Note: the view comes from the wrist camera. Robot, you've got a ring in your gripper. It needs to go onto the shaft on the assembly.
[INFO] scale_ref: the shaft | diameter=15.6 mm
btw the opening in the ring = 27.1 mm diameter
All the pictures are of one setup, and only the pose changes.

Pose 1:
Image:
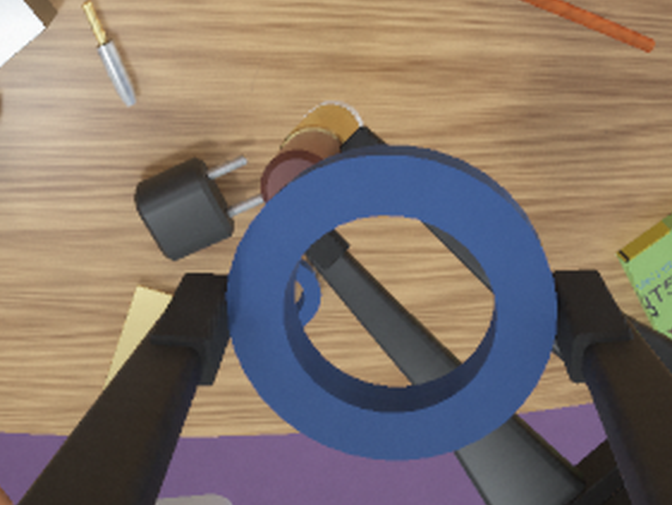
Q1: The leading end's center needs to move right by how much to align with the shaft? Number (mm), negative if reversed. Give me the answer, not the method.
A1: -19.7
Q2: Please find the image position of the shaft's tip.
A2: (297, 189)
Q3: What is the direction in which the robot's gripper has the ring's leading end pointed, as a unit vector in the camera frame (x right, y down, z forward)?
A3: [0.09, -0.08, 0.99]

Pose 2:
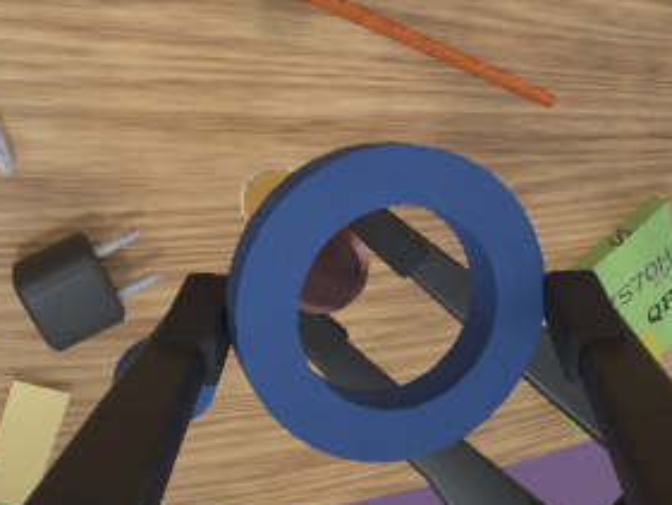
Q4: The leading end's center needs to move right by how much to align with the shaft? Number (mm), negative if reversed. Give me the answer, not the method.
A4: -4.1
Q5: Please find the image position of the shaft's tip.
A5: (324, 270)
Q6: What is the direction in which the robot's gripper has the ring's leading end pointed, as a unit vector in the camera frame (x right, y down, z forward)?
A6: [-0.35, 0.04, 0.94]
